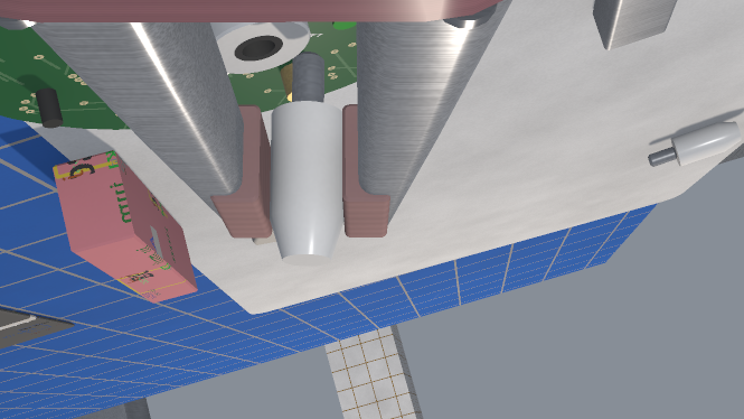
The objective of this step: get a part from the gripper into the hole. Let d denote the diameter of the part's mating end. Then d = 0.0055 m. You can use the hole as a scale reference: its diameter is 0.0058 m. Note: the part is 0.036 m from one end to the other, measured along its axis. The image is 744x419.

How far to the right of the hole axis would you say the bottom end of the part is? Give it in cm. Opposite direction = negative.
0.8
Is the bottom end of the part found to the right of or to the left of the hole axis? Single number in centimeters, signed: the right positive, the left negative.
0.8
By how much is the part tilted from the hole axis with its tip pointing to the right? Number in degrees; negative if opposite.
15.1
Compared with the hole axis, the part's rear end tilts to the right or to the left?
left
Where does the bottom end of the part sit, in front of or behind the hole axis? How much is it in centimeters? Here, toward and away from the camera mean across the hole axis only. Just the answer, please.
behind, 0.2 cm
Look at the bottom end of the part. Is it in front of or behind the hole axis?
behind
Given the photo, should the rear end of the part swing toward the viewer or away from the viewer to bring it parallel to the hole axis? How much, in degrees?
away, 2.9°
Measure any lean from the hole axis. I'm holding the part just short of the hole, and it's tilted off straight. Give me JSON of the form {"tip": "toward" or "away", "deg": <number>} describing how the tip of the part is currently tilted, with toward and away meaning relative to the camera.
{"tip": "away", "deg": 2.9}
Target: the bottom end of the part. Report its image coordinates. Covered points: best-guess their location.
(308, 56)
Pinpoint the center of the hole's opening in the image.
(258, 48)
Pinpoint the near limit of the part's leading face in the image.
(307, 51)
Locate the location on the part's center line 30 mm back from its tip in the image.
(307, 223)
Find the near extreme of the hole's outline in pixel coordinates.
(256, 41)
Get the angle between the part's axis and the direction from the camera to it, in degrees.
62.8°
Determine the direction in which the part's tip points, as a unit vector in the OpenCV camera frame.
[-0.01, -0.98, 0.21]
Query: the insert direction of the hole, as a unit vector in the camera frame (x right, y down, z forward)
[-0.27, -0.95, 0.16]
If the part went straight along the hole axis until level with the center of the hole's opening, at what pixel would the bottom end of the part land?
(303, 40)
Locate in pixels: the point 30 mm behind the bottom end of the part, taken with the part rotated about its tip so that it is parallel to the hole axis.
(354, 219)
